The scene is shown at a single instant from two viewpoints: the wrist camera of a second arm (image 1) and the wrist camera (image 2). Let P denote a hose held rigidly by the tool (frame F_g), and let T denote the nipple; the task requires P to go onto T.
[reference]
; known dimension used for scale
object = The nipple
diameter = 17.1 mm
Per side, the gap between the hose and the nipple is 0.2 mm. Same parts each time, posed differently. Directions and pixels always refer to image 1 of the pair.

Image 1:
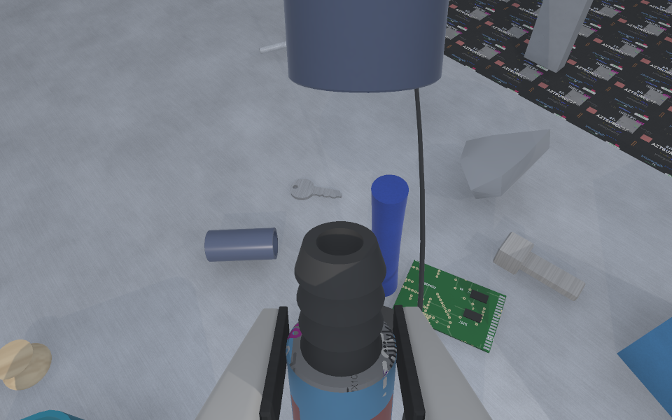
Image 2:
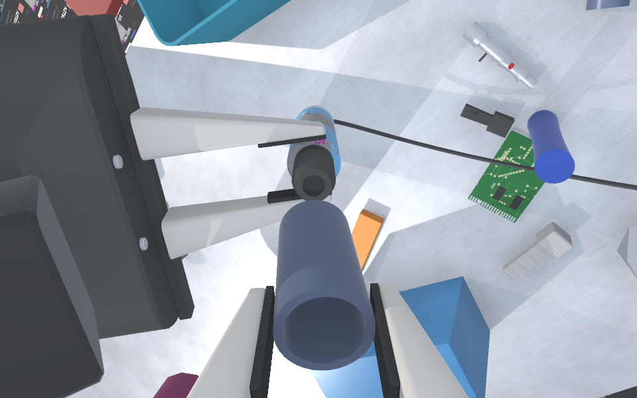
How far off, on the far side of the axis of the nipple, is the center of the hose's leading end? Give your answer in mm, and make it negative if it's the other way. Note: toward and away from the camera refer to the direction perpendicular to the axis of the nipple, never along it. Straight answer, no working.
0
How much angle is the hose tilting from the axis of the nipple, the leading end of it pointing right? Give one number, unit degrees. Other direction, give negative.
0
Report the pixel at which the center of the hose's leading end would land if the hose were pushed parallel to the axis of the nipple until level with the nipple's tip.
[361, 241]
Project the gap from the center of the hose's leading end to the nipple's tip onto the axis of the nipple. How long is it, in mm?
29 mm

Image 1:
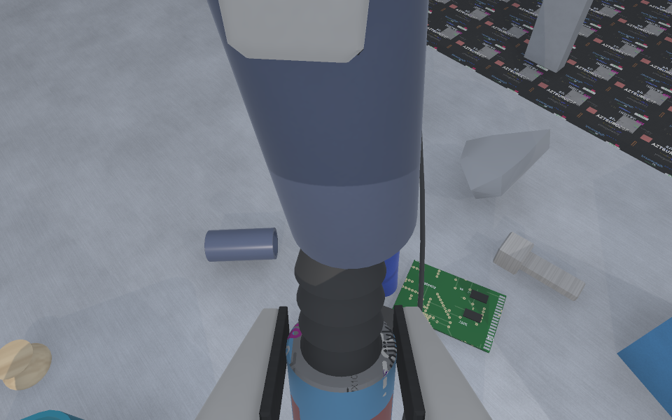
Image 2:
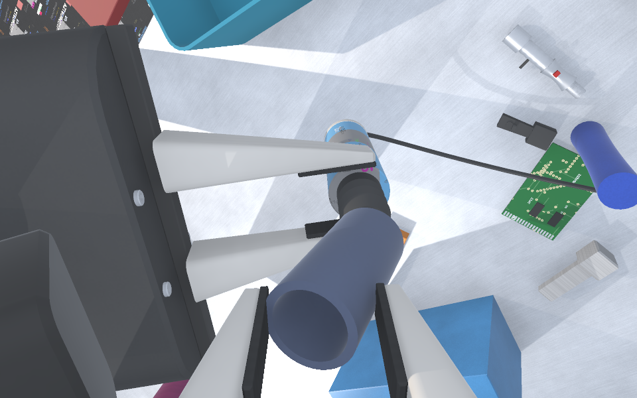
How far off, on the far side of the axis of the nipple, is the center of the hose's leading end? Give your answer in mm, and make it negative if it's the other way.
0
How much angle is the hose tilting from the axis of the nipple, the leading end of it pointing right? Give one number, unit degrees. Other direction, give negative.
+6
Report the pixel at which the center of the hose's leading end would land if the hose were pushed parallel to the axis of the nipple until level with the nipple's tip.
[352, 242]
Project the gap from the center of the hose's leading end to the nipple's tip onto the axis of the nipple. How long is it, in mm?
6 mm

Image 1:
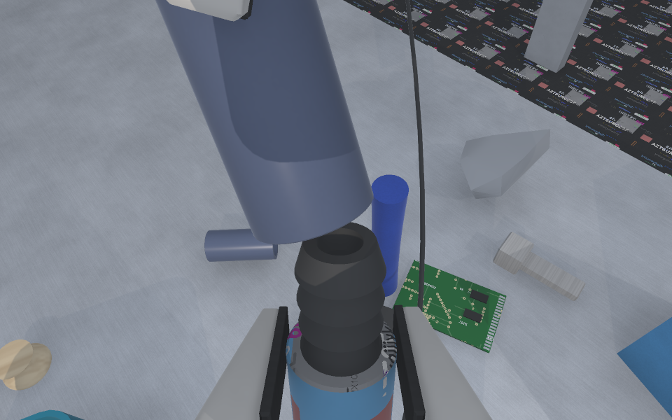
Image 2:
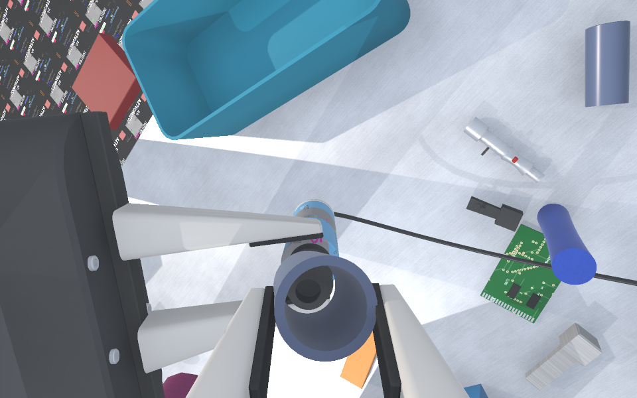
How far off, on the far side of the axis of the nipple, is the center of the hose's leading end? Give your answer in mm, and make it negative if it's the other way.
+1
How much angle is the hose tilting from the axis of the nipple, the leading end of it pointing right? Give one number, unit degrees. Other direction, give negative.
+16
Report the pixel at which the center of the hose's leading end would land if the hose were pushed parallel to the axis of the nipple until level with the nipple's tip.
[314, 239]
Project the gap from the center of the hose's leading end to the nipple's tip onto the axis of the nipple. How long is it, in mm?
6 mm

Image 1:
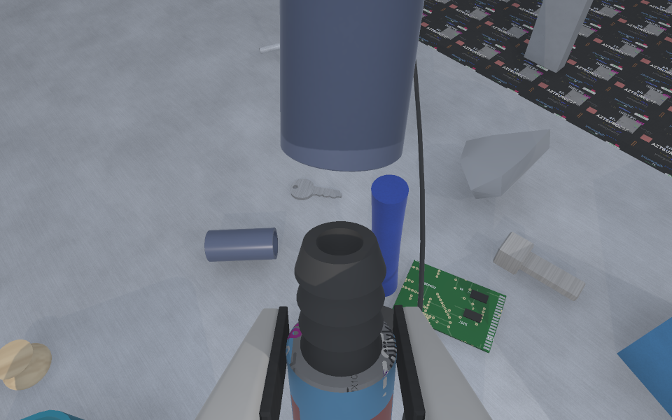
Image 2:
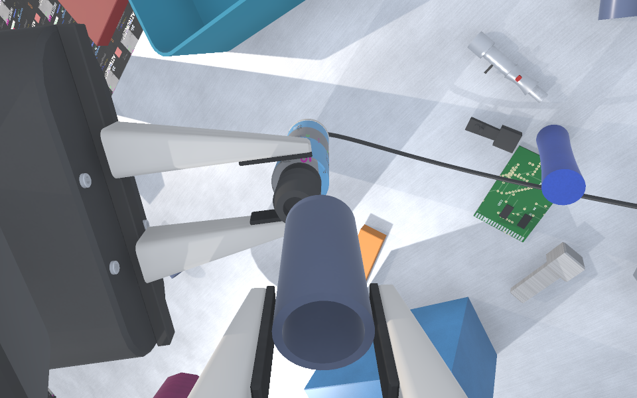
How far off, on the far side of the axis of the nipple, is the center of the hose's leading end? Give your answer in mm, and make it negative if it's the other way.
+9
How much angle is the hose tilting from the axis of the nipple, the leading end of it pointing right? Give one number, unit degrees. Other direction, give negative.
-4
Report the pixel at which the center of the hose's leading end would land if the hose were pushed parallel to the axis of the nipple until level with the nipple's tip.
[342, 215]
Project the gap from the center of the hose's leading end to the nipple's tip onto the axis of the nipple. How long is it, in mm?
14 mm
